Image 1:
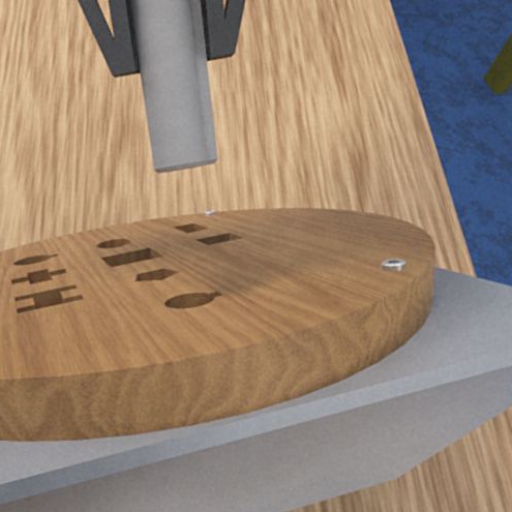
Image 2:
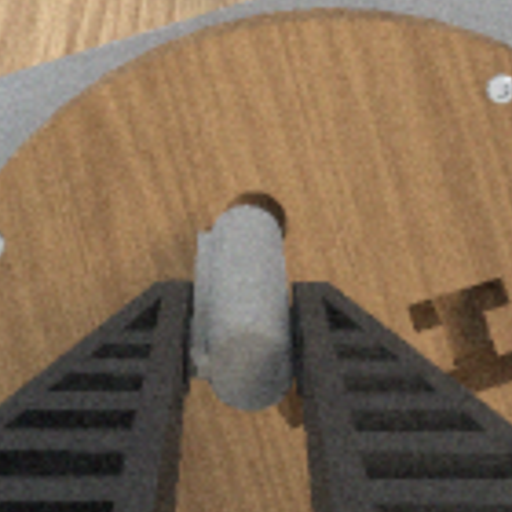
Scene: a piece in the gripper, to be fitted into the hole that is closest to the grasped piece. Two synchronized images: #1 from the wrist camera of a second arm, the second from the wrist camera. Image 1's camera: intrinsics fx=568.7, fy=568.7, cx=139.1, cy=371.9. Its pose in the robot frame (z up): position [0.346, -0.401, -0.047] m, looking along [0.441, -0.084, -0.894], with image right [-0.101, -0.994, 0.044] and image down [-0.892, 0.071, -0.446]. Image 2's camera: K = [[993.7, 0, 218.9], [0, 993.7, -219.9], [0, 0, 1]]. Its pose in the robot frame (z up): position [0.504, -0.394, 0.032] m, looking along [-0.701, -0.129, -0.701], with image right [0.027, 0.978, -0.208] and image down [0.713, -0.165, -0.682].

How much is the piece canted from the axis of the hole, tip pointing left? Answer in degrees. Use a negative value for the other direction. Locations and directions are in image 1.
-1
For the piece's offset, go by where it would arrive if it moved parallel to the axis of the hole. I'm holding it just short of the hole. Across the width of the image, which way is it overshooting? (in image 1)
To the right.
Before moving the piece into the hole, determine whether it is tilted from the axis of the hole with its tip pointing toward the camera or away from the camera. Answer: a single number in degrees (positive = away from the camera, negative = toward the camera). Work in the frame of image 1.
-6
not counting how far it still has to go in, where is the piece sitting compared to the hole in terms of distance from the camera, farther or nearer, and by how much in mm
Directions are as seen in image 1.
nearer, 10.0 mm
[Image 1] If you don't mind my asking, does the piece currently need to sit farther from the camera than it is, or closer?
farther
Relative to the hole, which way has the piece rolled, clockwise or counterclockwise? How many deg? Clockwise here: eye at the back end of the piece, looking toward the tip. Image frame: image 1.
17° clockwise
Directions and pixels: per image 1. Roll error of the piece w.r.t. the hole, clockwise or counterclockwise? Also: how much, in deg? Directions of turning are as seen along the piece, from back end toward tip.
17° clockwise
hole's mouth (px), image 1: [189, 300]
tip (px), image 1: [181, 169]
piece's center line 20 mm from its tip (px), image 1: [168, 70]
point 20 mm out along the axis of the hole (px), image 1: [180, 223]
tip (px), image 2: [245, 238]
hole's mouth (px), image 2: [254, 224]
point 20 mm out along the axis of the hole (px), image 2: [256, 266]
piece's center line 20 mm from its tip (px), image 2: [248, 305]
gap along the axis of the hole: 33.4 mm
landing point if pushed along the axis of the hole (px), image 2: [244, 174]
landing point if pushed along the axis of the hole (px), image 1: [198, 311]
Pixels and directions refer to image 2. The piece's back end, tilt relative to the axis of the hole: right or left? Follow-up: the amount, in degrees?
1° right
